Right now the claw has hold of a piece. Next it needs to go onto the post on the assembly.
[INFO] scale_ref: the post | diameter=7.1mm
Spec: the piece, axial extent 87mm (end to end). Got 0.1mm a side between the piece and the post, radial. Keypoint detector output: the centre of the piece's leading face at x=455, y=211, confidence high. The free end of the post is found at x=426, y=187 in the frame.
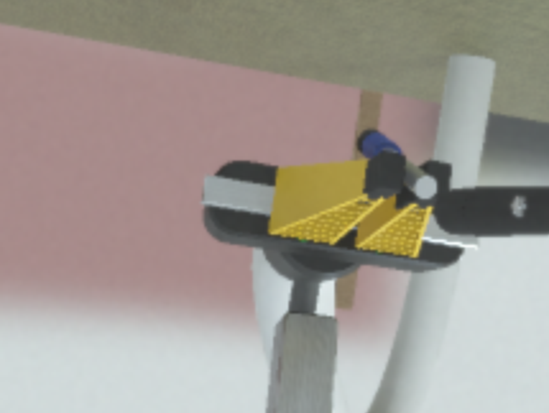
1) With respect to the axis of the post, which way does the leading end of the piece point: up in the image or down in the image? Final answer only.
down

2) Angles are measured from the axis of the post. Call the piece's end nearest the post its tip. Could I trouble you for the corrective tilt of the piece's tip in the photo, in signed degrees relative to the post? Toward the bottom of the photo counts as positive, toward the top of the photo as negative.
-15°

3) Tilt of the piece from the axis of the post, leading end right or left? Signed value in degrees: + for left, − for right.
1

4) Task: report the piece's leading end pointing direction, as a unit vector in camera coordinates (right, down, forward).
[-0.23, 0.01, 0.97]

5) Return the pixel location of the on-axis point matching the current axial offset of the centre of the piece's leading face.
x=456, y=211

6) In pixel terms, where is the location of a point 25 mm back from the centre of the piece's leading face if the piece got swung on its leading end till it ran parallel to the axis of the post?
x=488, y=238

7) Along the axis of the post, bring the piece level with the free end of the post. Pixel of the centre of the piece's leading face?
x=425, y=187
